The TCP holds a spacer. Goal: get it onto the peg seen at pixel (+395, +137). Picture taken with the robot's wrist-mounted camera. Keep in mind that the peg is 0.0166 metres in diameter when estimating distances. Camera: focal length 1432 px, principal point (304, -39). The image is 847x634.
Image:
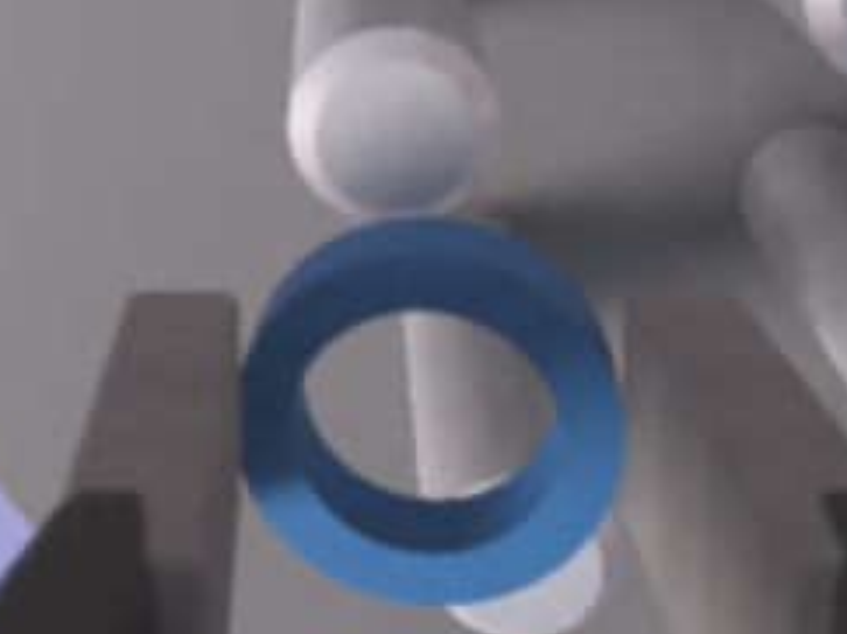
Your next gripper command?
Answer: Tilt the spacer's back end 6° right and 3° farther from the camera, pivoting on its leading end. Shift the spacer 17.1 mm closer to the camera. Then slide it straight on.

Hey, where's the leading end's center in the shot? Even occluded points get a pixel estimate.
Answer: (429, 386)

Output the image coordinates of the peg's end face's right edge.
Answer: (476, 129)

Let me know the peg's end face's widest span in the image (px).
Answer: 163 px

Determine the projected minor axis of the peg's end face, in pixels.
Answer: 151 px

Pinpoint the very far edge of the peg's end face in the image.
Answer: (403, 212)

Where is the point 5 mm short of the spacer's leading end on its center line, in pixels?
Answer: (426, 421)

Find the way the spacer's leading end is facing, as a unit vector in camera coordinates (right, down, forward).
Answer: [0.13, -0.23, 0.96]

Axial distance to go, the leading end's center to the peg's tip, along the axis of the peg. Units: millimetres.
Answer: 7.6 mm

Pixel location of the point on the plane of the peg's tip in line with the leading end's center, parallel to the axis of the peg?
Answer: (423, 334)
